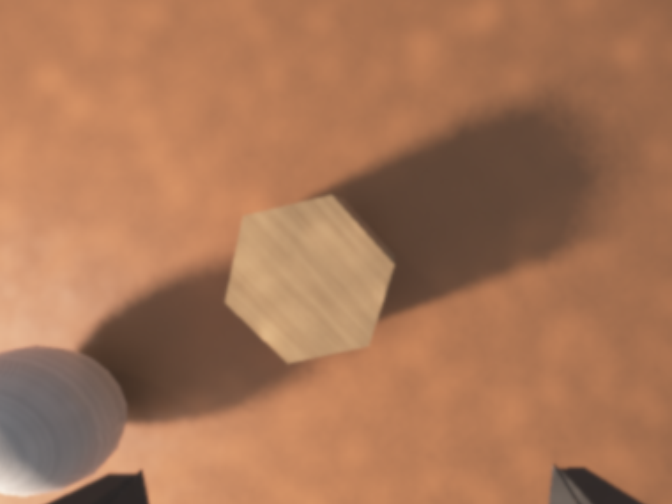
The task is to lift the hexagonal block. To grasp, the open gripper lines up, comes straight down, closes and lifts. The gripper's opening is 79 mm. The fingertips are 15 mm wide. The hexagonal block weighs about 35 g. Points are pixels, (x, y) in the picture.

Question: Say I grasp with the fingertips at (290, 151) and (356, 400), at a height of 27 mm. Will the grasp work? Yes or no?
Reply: Yes
